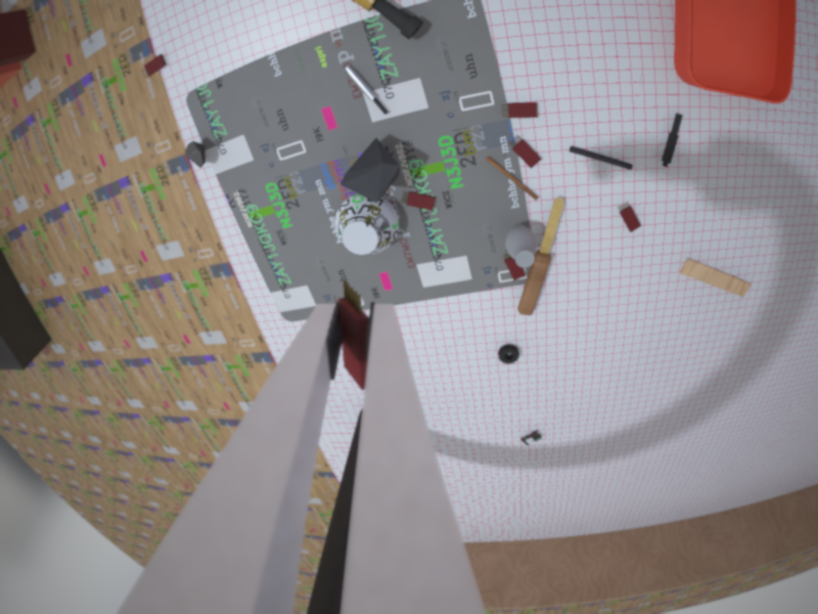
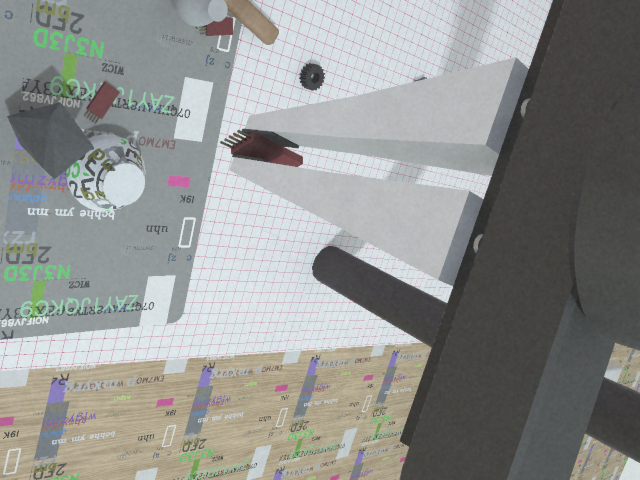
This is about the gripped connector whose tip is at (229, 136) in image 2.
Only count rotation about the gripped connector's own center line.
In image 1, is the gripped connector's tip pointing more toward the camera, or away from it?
toward
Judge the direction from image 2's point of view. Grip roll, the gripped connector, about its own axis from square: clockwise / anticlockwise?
anticlockwise
